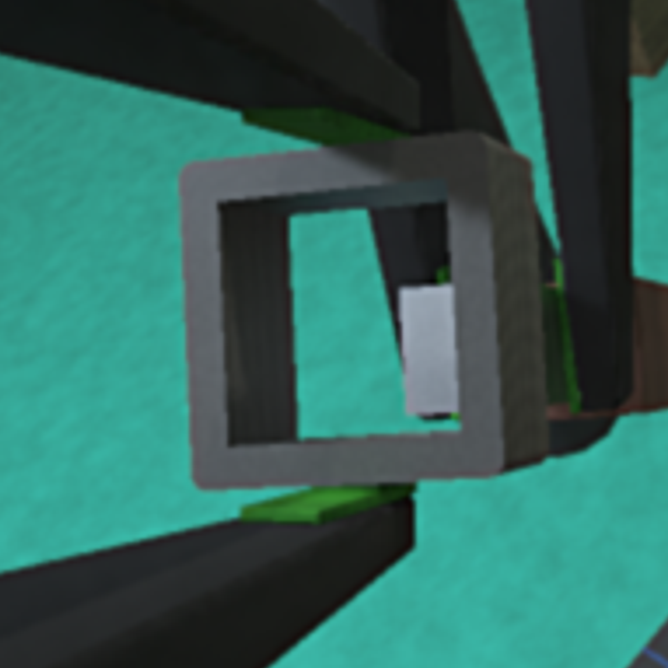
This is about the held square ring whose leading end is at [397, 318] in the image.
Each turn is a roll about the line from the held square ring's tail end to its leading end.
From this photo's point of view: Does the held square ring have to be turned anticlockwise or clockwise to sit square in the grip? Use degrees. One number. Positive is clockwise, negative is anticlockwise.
4
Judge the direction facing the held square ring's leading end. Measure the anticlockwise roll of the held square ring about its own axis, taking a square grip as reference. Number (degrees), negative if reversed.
-4
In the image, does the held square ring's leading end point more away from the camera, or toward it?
Away
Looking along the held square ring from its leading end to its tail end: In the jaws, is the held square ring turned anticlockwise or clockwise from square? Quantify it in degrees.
Clockwise, 4°
